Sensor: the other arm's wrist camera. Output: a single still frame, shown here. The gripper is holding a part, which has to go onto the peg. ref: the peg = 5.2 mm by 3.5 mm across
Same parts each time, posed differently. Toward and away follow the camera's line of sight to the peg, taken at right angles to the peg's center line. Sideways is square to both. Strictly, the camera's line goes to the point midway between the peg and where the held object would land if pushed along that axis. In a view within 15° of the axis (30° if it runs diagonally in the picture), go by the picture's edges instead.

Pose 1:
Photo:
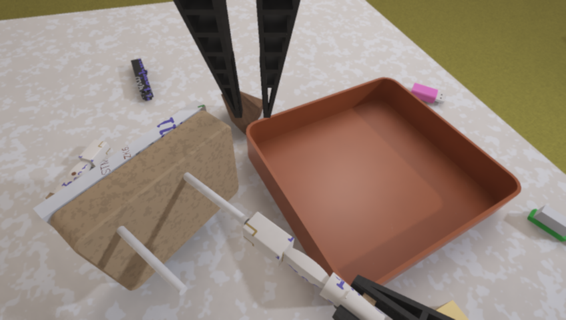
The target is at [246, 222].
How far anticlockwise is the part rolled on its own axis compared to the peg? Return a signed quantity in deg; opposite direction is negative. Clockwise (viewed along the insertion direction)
0.0
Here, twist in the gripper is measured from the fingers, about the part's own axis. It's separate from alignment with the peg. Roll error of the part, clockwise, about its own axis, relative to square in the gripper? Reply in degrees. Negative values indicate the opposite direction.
0.0
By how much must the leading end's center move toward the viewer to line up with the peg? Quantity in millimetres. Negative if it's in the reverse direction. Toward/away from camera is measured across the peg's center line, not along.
0.0
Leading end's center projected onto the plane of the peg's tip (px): [246, 222]
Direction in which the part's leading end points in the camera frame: [-0.79, -0.50, 0.35]

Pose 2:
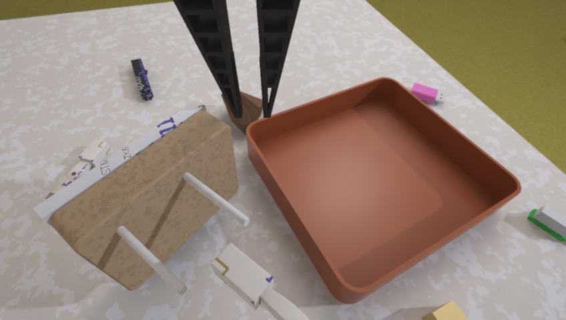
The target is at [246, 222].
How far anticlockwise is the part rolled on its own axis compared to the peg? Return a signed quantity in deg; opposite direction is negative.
0.0
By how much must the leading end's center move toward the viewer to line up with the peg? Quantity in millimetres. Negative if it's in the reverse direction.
-17.0
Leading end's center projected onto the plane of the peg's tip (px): [209, 247]
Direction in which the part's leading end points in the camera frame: [-0.79, -0.50, 0.35]

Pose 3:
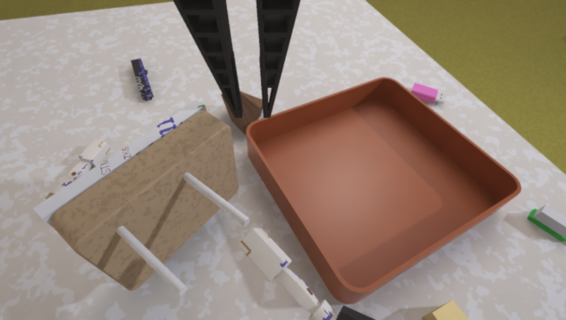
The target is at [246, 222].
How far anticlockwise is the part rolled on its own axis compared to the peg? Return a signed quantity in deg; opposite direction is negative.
28.0
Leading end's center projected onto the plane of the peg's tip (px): [241, 230]
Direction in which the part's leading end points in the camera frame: [-0.70, -0.64, 0.33]

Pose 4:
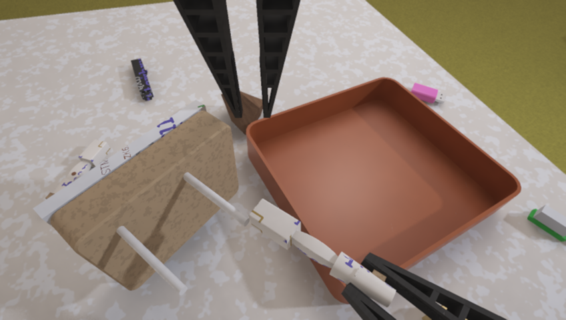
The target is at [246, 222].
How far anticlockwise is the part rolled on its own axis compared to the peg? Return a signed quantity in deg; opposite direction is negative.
4.7
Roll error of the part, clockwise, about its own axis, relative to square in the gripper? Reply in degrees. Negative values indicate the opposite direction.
-0.2
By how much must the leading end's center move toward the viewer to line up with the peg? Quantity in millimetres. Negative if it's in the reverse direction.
0.2
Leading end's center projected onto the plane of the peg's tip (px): [255, 211]
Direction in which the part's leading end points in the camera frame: [-0.82, -0.44, 0.38]

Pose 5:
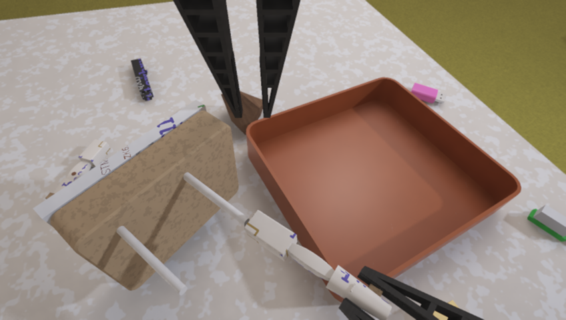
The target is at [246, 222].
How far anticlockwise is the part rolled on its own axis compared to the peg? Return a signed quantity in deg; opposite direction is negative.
9.6
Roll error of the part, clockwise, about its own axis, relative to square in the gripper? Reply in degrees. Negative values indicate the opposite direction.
0.0
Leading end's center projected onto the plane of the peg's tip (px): [248, 219]
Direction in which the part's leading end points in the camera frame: [-0.82, -0.45, 0.35]

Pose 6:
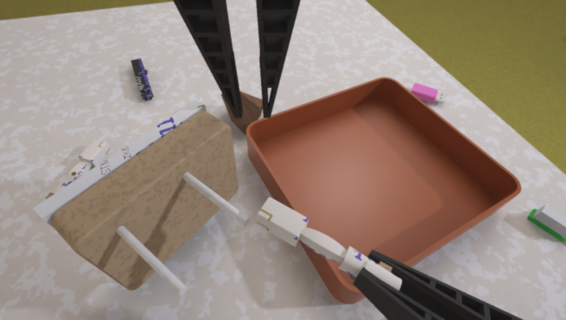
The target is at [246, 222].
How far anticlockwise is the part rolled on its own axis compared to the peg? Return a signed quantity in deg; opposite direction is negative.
1.2
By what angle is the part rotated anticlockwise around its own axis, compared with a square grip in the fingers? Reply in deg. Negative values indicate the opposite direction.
30.4
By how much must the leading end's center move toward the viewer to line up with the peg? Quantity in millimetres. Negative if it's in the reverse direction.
0.7
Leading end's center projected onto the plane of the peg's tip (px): [258, 207]
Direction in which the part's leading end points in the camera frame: [-0.86, -0.44, 0.25]

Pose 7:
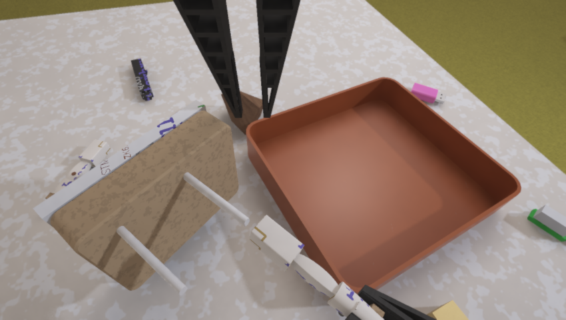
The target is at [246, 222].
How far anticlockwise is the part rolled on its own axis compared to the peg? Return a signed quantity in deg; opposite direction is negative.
-0.7
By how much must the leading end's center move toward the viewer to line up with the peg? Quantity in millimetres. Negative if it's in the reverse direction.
-3.9
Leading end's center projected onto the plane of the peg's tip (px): [245, 219]
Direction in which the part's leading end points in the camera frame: [-0.78, -0.57, 0.27]

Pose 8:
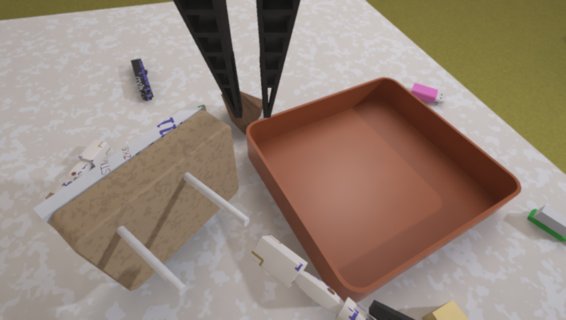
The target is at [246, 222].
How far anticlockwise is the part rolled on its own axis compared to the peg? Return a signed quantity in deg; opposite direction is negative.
31.6
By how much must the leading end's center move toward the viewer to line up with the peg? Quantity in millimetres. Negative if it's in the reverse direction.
-0.6
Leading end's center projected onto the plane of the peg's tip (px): [240, 230]
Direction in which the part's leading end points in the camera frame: [-0.79, -0.49, 0.37]
